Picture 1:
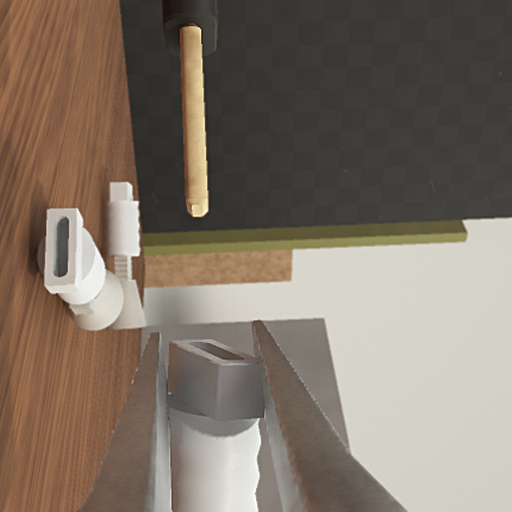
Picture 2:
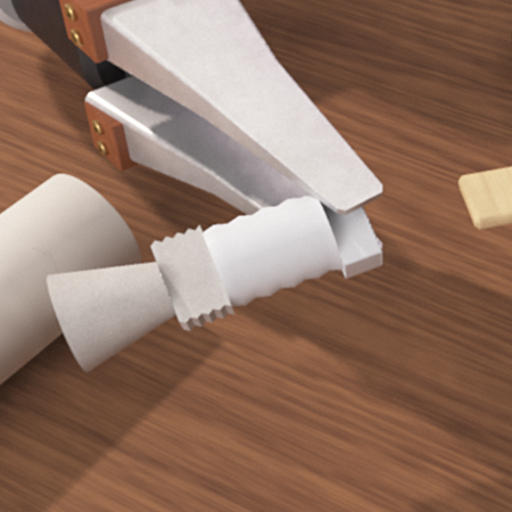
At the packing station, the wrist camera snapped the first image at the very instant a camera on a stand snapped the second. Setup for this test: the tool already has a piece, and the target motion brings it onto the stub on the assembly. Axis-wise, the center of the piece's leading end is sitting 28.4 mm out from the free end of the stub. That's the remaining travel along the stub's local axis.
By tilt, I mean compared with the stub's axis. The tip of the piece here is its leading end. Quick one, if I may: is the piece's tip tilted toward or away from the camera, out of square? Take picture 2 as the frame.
Away
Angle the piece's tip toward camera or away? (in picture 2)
toward
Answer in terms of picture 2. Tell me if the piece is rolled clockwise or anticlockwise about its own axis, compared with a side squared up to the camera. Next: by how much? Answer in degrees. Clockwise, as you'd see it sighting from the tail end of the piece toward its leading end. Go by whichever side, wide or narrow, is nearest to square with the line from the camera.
anticlockwise, 22°
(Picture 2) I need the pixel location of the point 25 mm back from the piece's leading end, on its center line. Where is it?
[274, 249]
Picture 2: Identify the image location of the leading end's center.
[364, 216]
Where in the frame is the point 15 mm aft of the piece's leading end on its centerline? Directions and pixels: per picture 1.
[211, 426]
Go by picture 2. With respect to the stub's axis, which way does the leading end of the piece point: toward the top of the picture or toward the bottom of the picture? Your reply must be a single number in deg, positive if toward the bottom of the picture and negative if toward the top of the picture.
-9
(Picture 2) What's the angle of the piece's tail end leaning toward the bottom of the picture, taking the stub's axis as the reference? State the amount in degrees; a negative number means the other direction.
+9
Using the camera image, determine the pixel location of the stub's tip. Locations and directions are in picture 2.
[466, 202]
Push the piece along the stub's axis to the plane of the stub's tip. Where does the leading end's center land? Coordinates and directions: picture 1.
[209, 210]
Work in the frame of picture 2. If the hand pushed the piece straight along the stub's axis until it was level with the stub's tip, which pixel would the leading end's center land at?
[467, 197]
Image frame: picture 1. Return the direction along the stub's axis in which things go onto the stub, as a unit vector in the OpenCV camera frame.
[-0.04, -0.98, 0.20]
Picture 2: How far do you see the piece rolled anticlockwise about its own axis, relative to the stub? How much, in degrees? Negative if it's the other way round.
-24
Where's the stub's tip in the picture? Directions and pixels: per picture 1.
[197, 211]
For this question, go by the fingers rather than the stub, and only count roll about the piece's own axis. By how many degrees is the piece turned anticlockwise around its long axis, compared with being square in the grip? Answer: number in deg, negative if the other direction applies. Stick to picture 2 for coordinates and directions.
-23
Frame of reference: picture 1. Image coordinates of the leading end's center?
[215, 350]
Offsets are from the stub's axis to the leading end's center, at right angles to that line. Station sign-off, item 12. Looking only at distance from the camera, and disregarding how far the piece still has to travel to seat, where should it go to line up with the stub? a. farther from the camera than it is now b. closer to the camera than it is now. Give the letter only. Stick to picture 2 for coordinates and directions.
a
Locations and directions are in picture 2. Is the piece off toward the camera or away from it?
toward
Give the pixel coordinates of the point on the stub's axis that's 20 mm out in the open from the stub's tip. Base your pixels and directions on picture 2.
[395, 216]
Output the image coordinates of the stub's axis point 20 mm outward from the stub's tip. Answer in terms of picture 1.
[201, 308]
